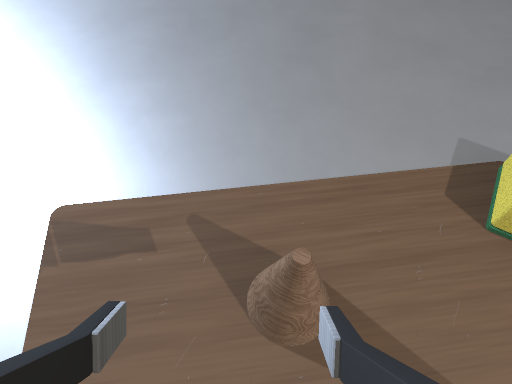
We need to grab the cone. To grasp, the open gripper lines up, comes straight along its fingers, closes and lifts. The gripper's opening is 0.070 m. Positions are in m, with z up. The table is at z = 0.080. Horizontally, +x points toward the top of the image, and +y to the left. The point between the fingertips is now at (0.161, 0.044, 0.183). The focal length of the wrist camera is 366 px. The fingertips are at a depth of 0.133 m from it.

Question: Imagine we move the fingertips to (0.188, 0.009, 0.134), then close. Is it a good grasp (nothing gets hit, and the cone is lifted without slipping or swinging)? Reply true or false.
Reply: false

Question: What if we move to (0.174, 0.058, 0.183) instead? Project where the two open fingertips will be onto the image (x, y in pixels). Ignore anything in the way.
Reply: (98, 283) and (280, 287)

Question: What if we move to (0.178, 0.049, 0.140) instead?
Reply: (148, 307) and (292, 311)

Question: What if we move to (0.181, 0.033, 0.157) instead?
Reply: (175, 288) and (329, 292)

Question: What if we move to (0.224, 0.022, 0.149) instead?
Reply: (208, 216) and (338, 219)

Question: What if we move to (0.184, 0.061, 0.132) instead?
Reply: (129, 299) and (265, 302)

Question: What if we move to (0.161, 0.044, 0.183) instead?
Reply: (127, 318) and (319, 322)
